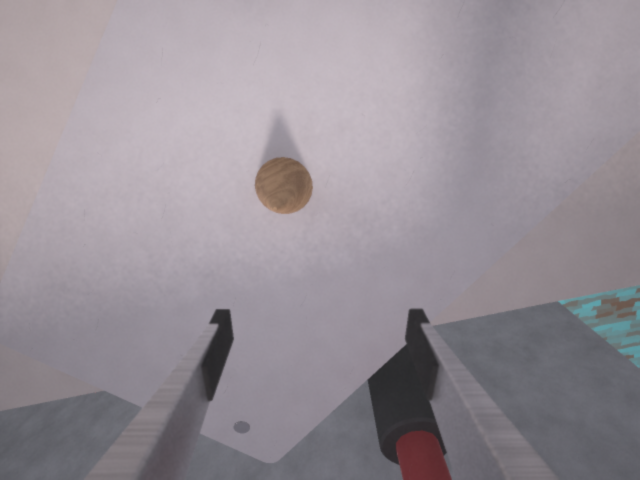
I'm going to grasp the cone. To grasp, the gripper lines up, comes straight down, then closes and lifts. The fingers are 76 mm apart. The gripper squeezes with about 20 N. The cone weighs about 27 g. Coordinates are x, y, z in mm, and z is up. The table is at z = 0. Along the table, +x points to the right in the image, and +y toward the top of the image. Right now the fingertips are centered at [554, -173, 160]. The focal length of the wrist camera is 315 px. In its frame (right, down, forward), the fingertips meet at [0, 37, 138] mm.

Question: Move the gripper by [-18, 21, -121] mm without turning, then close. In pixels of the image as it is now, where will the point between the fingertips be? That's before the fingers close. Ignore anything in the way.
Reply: [295, 199]

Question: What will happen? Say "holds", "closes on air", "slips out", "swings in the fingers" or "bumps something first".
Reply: holds

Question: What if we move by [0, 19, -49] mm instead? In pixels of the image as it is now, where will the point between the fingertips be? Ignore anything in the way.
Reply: [318, 240]

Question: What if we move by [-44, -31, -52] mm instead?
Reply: [249, 311]
